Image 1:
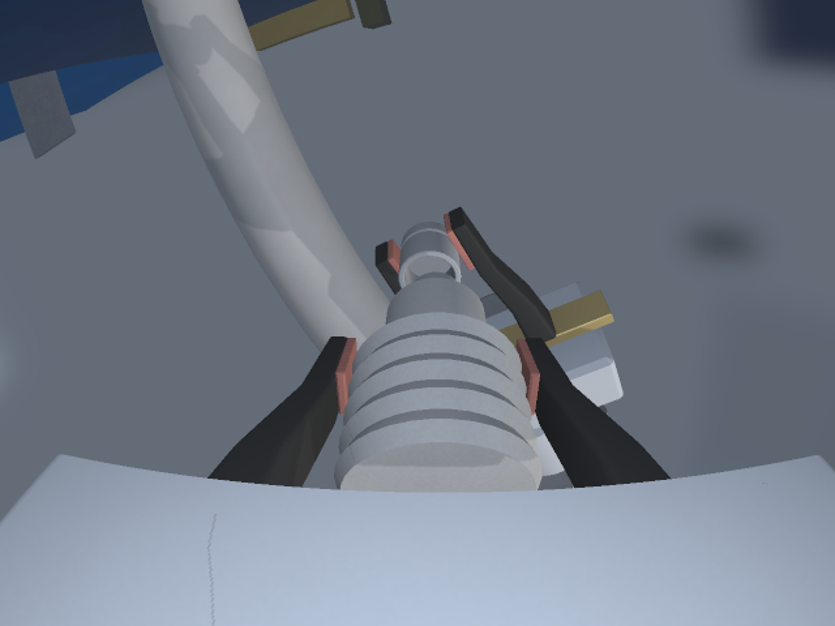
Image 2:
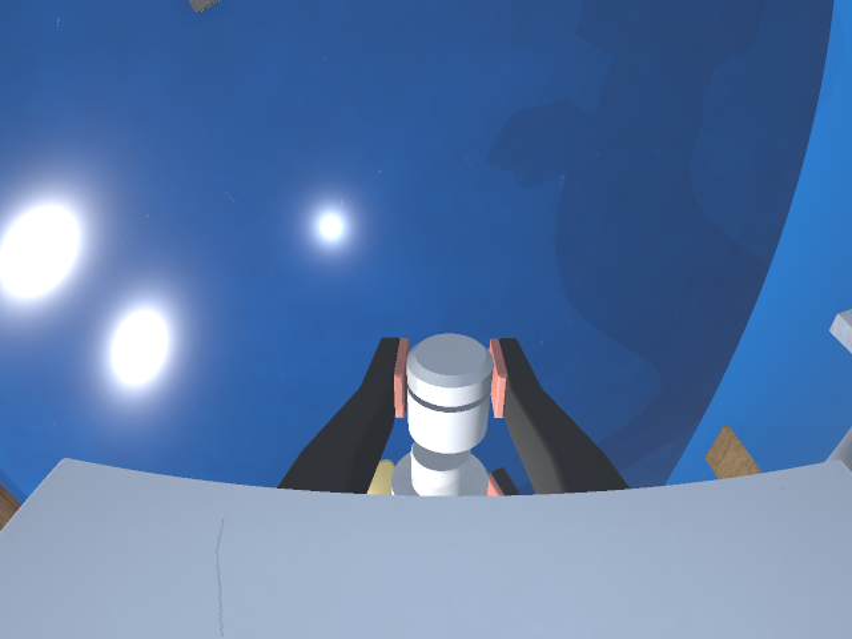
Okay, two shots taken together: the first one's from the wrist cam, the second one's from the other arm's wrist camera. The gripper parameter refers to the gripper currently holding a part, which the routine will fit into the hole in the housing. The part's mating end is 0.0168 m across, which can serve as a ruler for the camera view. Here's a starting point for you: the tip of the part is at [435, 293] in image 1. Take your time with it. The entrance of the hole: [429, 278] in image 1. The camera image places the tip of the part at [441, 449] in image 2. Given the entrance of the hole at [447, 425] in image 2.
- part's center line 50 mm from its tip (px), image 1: [437, 412]
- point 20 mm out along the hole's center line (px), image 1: [429, 314]
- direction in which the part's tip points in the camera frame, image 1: [0.02, -0.61, 0.79]
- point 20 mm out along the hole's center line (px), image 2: [445, 473]
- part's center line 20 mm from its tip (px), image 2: [439, 492]
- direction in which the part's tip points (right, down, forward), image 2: [0.00, -0.84, -0.54]
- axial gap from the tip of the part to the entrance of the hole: 8.7 mm
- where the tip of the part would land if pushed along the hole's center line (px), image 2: [441, 427]
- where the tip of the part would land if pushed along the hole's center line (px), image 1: [434, 278]
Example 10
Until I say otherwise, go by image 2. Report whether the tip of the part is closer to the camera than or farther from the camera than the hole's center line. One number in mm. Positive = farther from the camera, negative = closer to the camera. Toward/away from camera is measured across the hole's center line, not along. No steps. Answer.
-0.8
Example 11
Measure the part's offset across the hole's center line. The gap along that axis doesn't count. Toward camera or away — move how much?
0.8 mm away from the camera.
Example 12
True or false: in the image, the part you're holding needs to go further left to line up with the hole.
False
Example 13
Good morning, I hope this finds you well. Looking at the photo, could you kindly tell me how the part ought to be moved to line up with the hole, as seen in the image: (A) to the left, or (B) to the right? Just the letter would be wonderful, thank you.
B
